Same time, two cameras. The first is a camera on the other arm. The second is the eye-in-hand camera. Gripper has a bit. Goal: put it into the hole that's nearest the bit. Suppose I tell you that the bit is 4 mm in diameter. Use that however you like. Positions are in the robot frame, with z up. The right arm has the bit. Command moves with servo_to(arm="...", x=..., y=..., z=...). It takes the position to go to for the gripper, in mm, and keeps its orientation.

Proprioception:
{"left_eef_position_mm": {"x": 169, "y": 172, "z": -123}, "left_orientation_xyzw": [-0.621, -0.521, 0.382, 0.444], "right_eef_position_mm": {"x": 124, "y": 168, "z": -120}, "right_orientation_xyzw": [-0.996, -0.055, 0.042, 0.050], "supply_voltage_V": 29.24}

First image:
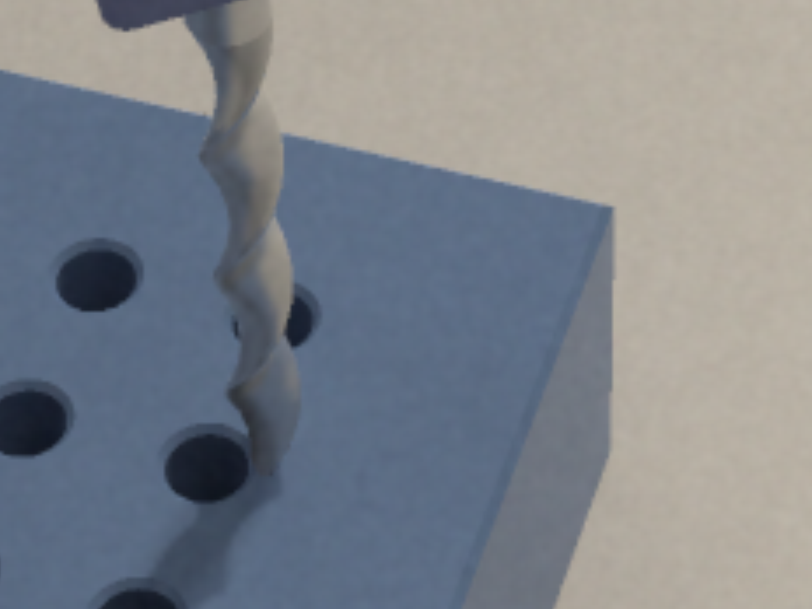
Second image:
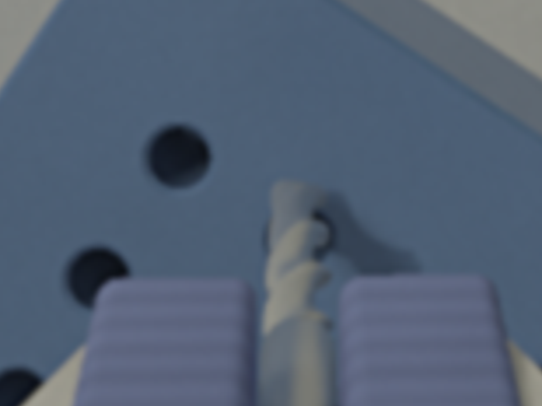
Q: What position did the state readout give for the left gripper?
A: {"x": 169, "y": 172, "z": -123}
